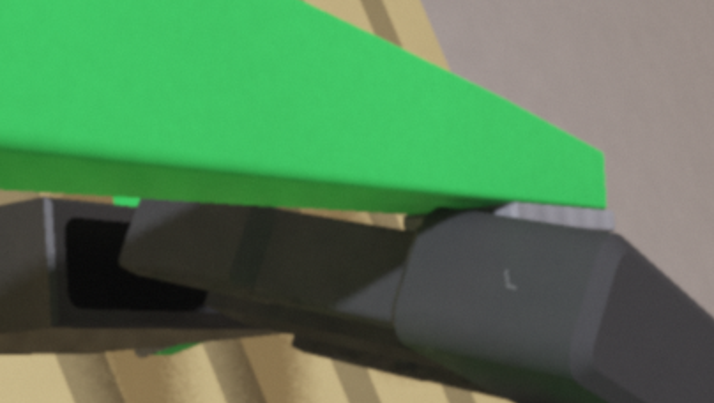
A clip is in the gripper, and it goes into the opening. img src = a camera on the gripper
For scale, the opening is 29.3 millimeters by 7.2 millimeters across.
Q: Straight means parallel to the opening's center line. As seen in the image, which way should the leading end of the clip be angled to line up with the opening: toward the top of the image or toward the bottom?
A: bottom
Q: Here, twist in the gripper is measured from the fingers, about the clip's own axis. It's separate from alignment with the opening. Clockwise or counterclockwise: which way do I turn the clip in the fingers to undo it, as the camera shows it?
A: counterclockwise
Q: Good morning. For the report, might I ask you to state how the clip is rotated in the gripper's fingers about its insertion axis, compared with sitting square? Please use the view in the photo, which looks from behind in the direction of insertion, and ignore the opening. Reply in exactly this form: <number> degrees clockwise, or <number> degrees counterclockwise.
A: 18.2 degrees clockwise
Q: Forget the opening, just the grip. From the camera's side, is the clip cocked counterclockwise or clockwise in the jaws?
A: clockwise
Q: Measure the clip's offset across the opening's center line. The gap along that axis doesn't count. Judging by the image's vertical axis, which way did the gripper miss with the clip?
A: Down
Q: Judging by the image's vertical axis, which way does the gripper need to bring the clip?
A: Up
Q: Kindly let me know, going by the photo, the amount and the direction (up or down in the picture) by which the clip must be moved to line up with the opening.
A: Up, 1.0 mm
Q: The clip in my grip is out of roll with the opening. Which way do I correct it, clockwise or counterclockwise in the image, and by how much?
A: Counterclockwise, by 16.3°.
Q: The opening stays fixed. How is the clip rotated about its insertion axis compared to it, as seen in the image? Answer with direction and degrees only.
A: clockwise 16.3 degrees
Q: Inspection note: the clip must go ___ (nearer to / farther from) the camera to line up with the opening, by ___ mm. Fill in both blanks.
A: Farther from, 0.7 mm
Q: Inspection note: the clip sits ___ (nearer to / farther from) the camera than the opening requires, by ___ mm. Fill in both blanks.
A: Nearer to, 0.7 mm
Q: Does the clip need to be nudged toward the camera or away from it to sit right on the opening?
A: Away from it
